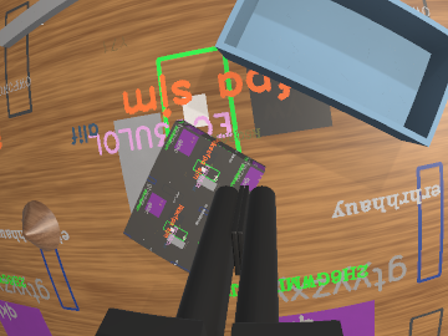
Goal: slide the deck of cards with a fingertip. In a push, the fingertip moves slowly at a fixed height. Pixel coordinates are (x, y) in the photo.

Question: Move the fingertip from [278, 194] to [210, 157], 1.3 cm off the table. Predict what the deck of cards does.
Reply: It slides, and turns counterclockwise by about 35° (seen from above).
